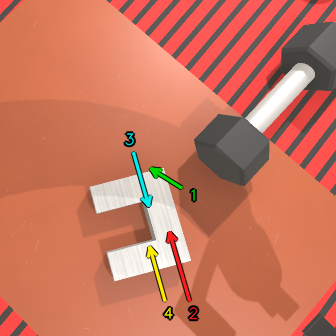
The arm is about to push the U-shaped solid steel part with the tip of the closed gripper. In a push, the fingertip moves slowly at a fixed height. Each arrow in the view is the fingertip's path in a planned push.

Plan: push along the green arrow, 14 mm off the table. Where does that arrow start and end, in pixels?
From (181, 187) to (151, 169)

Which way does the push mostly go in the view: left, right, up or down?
left

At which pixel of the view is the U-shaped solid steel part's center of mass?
(143, 221)

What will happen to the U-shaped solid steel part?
It slides, and turns counterclockwise by about 15° (seen from above).
